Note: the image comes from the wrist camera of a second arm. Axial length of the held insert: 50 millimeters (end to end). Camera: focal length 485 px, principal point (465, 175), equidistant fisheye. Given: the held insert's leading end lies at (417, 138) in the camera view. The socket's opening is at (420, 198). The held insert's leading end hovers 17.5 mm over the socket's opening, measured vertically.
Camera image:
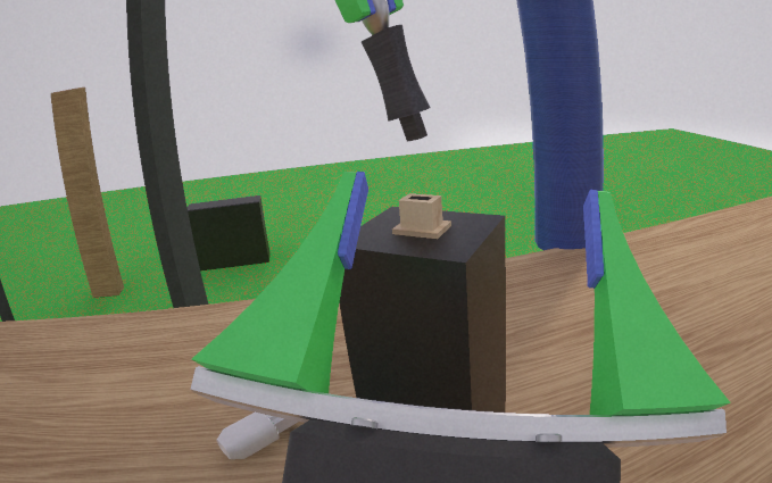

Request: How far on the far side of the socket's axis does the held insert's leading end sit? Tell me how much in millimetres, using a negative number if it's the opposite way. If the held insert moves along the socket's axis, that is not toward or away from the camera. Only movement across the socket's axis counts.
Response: +2.2
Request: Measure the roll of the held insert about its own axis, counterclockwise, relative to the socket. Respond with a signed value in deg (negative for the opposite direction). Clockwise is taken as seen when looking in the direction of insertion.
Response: -21
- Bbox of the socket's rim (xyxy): [407, 195, 433, 200]
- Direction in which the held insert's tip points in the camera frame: [0.31, 0.93, 0.21]
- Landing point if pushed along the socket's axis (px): (420, 195)
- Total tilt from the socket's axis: 16°
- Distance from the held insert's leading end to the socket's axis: 2.2 mm
